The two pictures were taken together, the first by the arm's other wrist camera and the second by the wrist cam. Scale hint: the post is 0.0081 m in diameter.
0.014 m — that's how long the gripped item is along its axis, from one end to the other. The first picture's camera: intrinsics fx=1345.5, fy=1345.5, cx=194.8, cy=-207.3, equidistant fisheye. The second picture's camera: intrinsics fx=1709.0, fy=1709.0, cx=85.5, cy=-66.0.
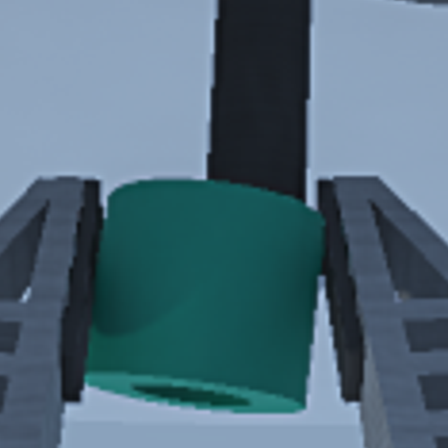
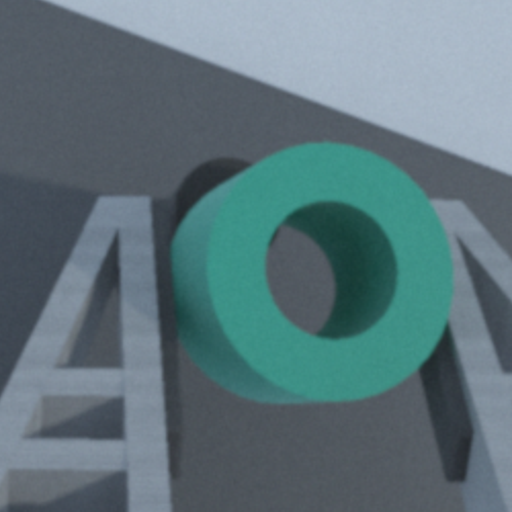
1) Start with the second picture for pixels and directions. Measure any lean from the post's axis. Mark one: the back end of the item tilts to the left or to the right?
right

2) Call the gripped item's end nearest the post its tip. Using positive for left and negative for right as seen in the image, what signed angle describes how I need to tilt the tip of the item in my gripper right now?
-4°

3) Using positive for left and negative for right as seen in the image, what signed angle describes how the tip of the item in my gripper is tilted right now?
4°

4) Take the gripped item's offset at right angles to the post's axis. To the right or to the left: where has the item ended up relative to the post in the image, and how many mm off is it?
To the right, 3.0 mm

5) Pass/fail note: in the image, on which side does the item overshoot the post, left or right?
Right

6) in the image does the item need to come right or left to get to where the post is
left

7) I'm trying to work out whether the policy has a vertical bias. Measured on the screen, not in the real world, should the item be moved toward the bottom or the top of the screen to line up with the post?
Top

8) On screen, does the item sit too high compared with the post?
No

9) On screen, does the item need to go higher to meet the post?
Yes
